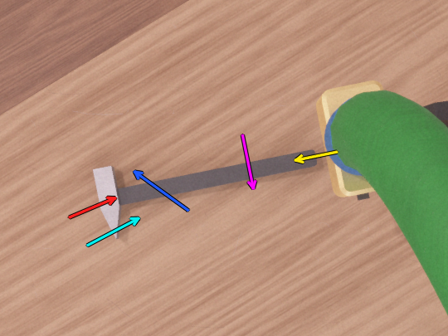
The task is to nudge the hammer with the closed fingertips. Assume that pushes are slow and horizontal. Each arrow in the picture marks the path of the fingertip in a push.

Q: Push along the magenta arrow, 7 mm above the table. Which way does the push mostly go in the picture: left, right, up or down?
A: down

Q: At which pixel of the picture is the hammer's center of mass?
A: (125, 193)

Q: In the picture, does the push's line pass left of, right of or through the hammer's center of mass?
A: Right of it

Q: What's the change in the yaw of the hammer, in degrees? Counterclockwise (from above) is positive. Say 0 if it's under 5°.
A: -15
